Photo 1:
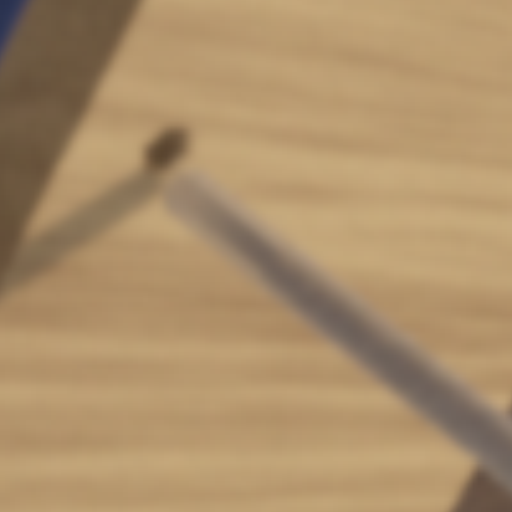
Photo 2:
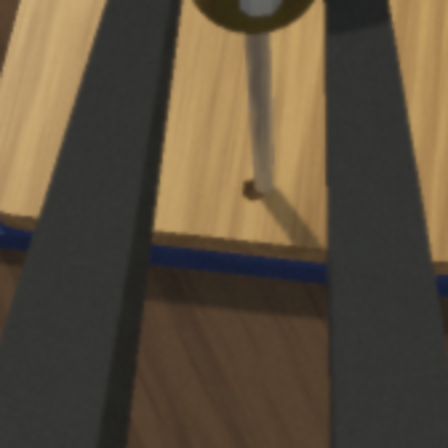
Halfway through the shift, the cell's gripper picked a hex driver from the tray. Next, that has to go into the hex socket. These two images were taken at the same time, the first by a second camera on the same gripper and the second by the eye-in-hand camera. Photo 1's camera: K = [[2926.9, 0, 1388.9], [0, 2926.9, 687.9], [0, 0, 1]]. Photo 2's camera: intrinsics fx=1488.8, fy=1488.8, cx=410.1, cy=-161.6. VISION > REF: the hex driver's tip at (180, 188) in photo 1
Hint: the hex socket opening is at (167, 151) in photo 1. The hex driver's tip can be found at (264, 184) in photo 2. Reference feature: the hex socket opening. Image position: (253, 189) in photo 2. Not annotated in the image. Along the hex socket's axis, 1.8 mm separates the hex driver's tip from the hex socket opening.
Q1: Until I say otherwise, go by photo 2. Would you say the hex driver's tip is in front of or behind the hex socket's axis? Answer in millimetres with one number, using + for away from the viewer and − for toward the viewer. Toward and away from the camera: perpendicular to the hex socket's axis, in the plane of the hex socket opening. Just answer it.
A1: 0.3
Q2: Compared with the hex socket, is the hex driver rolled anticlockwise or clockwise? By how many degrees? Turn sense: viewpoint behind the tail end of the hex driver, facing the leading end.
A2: Can't tell exactly from this view: probably between 2° clockwise and 26° anticlockwise. A closer look or another angle would help.
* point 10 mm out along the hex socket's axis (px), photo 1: (269, 233)
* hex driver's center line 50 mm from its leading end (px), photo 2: (258, 61)
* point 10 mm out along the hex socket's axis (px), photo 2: (252, 169)
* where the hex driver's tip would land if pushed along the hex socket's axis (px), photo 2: (264, 187)
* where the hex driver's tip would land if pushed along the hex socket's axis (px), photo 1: (163, 173)
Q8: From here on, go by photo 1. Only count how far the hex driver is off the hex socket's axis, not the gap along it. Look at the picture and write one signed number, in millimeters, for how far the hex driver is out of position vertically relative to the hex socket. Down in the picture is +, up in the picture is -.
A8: +1.4 mm
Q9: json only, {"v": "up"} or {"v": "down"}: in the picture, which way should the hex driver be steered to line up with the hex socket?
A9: {"v": "up"}
